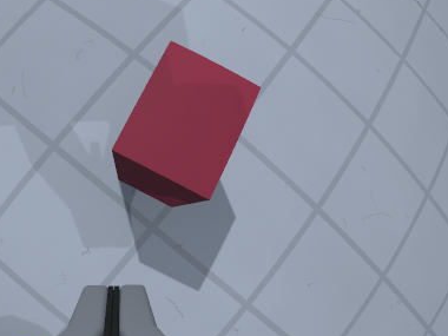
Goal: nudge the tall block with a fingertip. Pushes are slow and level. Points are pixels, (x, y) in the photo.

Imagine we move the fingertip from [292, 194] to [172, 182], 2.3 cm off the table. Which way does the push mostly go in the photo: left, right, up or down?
left

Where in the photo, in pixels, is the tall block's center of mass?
[172, 144]

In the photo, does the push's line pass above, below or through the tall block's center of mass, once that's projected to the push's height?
Below it

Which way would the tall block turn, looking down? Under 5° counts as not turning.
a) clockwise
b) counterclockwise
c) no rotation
a
